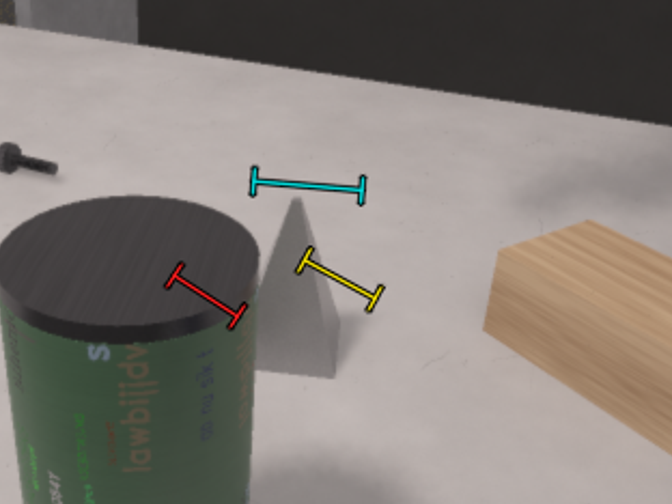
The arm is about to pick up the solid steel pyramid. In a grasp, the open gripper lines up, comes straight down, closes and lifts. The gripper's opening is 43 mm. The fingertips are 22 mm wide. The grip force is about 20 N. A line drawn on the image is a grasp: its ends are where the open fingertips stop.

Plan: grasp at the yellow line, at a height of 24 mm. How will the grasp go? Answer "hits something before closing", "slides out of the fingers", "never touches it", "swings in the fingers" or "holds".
slides out of the fingers
